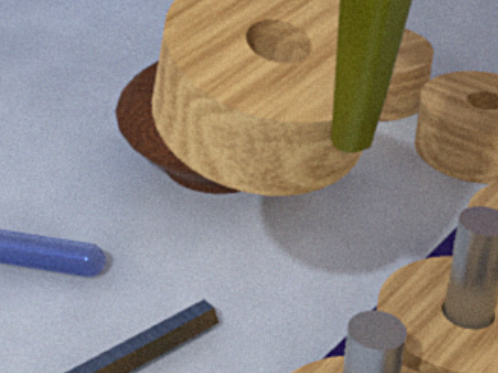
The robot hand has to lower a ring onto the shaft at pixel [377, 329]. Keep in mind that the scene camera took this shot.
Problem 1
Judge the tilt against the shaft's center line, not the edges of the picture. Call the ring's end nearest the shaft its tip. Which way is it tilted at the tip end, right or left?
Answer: left
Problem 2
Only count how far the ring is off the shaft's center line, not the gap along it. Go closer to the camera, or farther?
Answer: Closer.
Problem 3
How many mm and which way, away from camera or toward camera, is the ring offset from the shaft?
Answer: 23 mm away from the camera.
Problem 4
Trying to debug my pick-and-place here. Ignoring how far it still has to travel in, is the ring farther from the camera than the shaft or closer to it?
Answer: Farther
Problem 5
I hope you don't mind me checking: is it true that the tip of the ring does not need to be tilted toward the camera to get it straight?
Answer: No
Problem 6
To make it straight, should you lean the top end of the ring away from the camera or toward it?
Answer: away
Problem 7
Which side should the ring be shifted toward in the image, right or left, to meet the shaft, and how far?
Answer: Right, 29 mm
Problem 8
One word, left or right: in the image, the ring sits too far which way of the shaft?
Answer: left
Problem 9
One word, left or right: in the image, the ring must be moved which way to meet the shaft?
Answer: right
